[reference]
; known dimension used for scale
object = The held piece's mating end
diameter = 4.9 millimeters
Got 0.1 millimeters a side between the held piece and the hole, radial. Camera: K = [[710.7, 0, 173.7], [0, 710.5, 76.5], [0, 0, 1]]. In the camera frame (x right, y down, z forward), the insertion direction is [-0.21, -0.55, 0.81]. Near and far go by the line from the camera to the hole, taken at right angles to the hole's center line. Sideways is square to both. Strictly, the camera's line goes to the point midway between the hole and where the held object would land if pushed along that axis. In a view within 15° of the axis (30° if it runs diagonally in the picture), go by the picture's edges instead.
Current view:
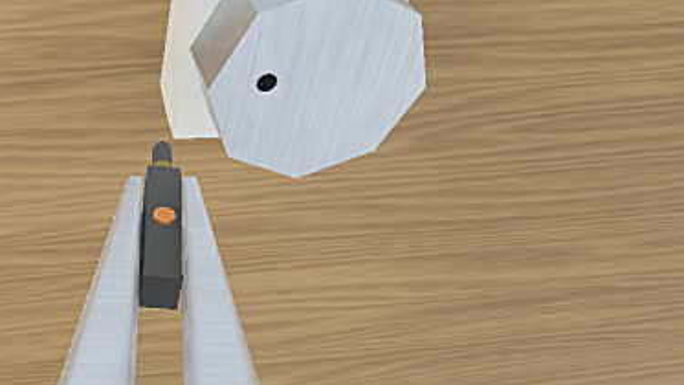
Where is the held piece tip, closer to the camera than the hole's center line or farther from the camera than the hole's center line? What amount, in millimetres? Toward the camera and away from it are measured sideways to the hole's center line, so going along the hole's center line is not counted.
4 mm farther

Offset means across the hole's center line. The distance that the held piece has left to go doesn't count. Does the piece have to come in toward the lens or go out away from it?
in

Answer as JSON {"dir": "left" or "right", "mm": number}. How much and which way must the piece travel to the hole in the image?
{"dir": "right", "mm": 29}

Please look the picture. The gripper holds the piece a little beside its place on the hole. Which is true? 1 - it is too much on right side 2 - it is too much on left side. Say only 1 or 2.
2

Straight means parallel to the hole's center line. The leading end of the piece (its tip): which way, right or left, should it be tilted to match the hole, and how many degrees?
Left, 11°

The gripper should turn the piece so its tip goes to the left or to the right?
So the tip goes to the left.

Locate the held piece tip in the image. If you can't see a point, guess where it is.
(162, 145)

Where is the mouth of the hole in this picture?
(266, 82)

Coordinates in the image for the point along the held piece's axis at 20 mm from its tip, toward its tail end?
(161, 203)

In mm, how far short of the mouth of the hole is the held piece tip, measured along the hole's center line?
2 mm

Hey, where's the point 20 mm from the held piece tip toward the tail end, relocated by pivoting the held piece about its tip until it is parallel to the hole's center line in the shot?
(180, 202)

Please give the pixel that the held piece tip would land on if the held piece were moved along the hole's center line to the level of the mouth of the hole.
(161, 141)
